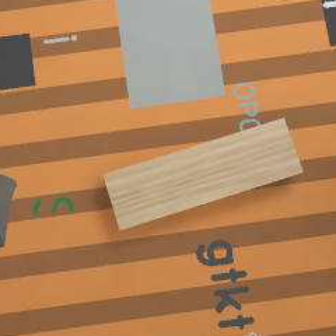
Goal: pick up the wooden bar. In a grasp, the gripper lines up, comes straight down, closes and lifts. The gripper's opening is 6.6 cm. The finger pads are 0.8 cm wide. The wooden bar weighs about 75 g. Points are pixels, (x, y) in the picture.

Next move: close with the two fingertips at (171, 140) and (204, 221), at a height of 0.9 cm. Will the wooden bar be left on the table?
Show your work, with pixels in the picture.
Way in: clear.
The fingers overlap it by 1.1 cm from their tips.
Width at the pads: 4.3 cm
Once gripped, the pads press on it head-on.
Weight: about 75 g
Center of mass: (200, 173), 1.1 cm horizontally from the middle of where it's gripped
The pads can hold that.
Answer: No.
